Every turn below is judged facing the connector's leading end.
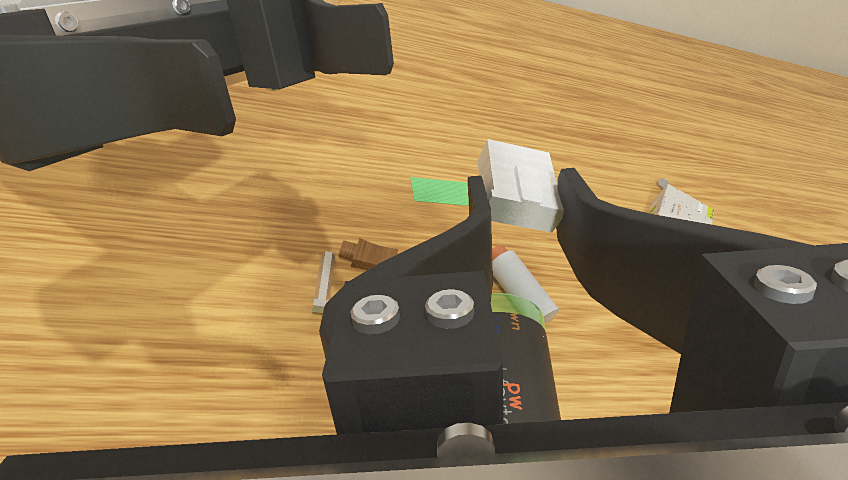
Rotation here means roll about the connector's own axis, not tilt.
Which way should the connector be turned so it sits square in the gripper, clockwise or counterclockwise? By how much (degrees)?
20 degrees clockwise

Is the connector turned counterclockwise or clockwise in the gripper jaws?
counterclockwise
